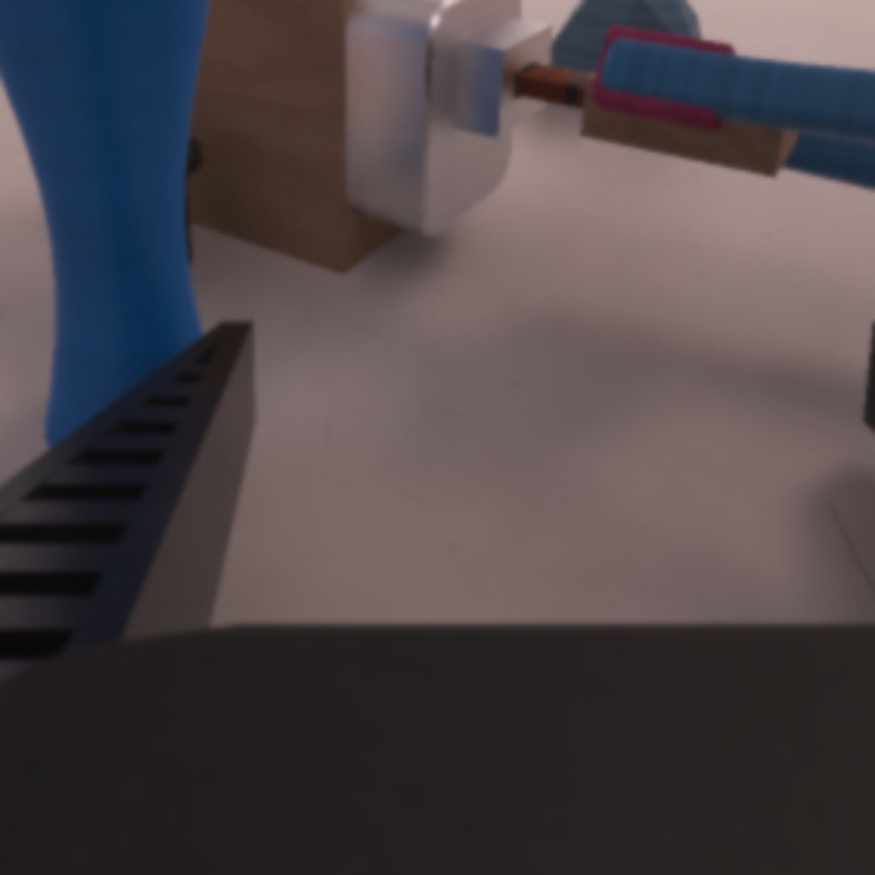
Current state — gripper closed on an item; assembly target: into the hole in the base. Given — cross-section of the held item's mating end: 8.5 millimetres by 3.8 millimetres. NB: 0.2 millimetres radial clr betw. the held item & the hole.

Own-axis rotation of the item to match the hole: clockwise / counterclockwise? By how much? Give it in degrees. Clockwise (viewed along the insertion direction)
Hard to tell from this view: probably between 22° clockwise and 7° counterclockwise. A closer look or another angle would help.

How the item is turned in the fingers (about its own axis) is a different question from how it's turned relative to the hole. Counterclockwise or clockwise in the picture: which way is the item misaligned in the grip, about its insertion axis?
counterclockwise

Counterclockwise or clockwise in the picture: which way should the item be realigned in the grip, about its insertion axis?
clockwise

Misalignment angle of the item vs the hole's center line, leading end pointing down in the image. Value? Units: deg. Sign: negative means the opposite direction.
0

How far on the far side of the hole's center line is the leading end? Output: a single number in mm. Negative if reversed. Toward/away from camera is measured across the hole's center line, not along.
0.0

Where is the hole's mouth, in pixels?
(526, 79)

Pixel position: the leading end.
(527, 79)

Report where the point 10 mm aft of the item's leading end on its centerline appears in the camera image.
(583, 90)

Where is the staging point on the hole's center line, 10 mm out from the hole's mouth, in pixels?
(582, 90)

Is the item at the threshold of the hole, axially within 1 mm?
yes

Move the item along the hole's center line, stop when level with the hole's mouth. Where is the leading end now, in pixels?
(526, 79)

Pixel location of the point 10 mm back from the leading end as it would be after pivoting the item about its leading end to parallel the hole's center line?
(583, 90)

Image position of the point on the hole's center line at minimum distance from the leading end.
(527, 79)
